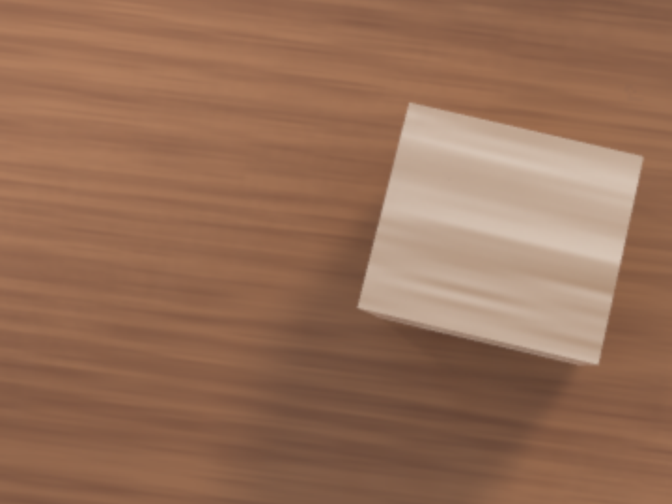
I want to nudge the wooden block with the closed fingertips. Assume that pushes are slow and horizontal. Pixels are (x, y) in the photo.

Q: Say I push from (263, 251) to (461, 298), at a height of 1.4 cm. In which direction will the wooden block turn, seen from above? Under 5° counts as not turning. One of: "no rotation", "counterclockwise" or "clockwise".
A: counterclockwise
